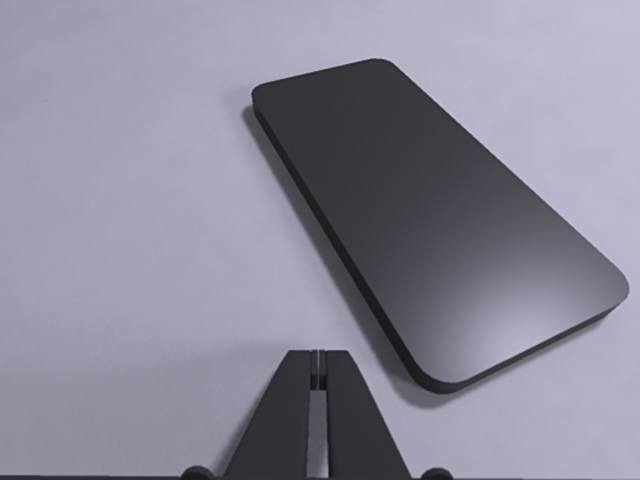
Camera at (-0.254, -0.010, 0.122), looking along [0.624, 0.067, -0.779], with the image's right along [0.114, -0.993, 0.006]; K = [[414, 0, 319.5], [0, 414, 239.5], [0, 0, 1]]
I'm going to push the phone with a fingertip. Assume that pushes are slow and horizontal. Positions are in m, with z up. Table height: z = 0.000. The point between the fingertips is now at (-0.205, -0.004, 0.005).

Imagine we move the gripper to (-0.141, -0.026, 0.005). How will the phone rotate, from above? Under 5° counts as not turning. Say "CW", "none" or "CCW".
CCW
